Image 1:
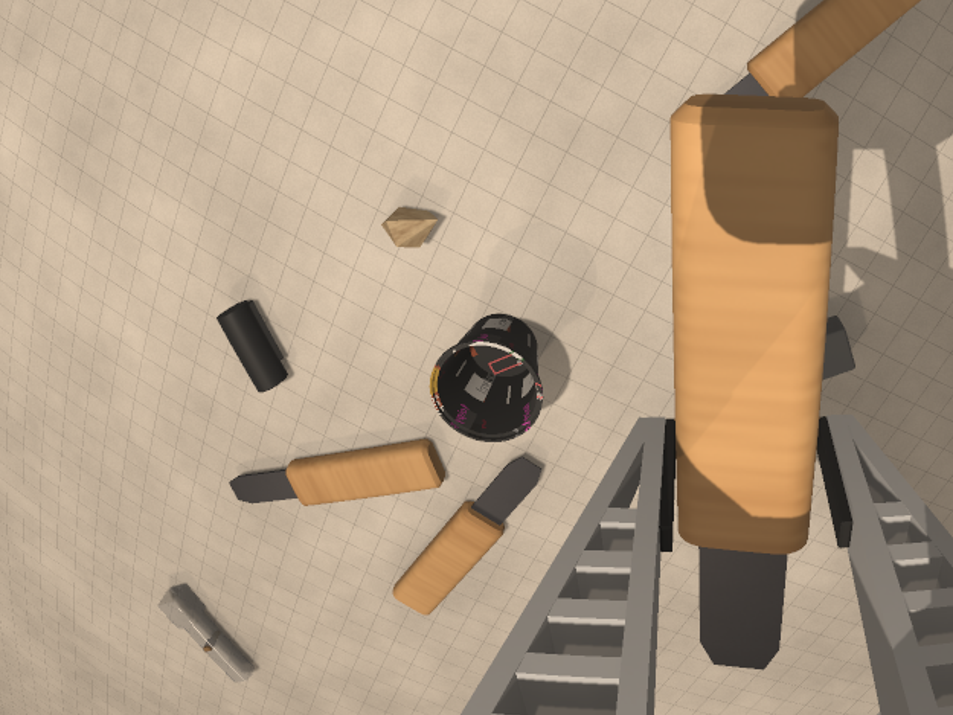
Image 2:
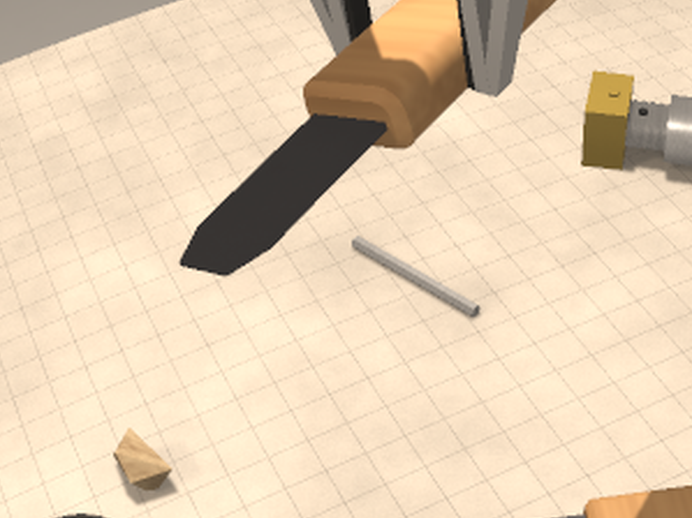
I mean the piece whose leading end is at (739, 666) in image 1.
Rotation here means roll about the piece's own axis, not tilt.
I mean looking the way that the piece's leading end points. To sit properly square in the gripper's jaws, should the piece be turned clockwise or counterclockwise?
counterclockwise
